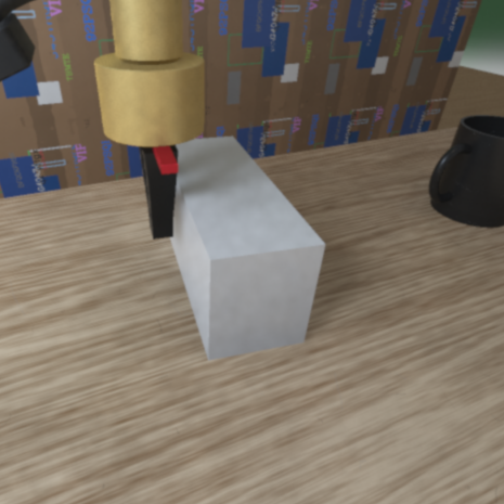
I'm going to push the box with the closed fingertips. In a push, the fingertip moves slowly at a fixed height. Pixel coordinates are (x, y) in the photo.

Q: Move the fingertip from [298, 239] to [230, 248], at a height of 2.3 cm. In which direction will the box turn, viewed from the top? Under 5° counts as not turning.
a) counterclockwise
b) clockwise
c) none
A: c
